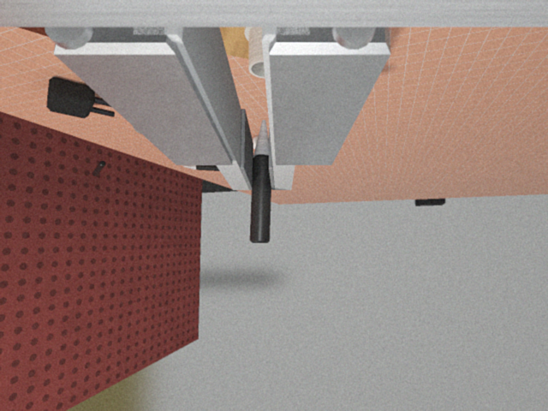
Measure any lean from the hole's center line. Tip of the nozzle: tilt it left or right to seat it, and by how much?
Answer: Left by 2°
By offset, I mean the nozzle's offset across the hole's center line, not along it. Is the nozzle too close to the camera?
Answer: Yes.
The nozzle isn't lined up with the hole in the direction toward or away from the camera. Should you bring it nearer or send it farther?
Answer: Farther
